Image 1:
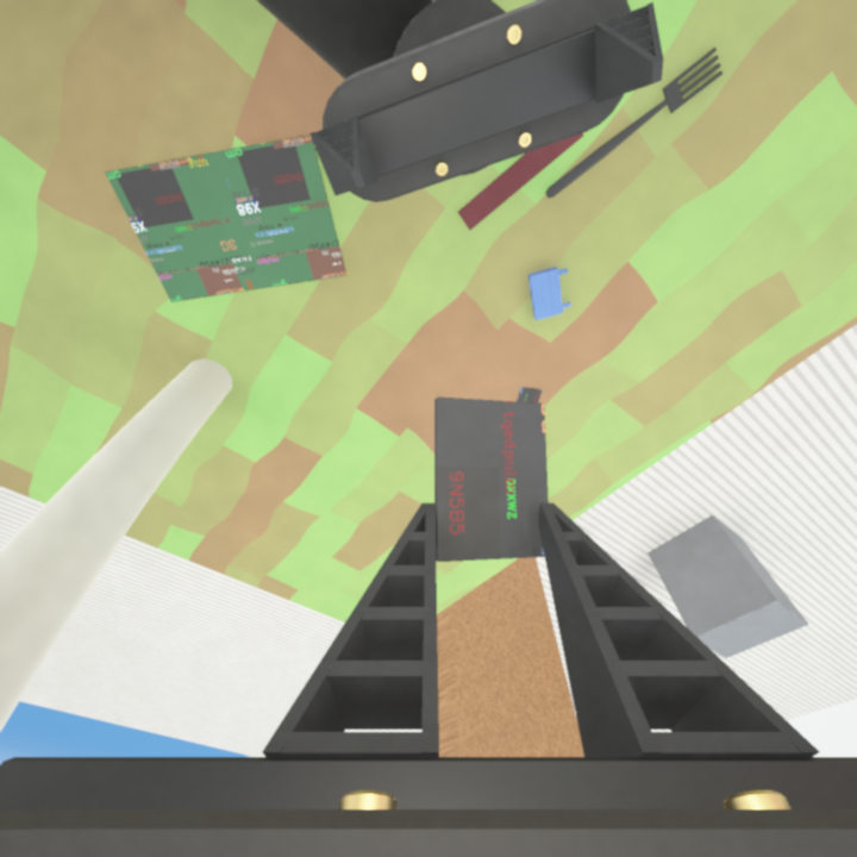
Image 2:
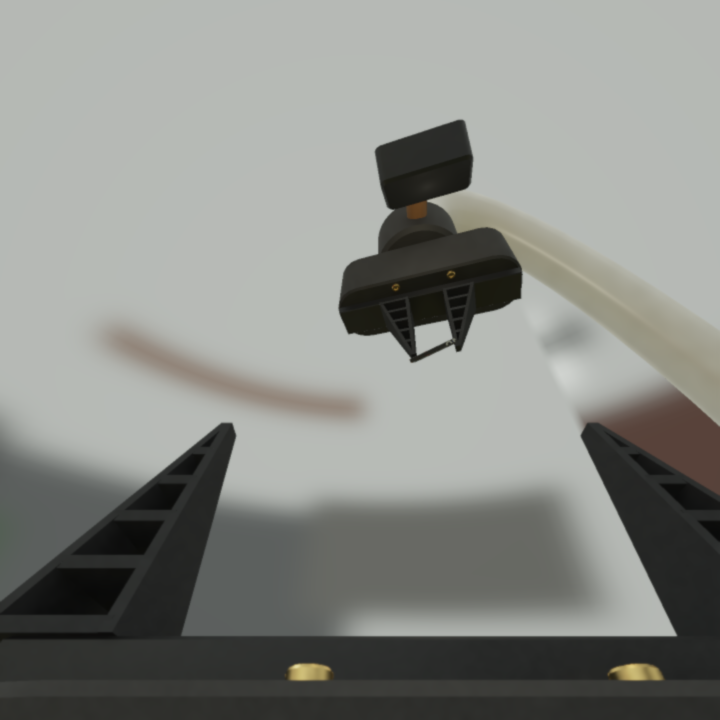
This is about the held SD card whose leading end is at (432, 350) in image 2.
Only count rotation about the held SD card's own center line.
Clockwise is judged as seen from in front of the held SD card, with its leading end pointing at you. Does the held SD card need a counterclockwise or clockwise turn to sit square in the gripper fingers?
clockwise

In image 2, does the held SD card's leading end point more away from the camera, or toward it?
toward

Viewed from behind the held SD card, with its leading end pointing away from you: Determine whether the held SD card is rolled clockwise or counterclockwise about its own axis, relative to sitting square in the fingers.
clockwise

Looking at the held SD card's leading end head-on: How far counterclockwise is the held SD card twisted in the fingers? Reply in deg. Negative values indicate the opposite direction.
15.2
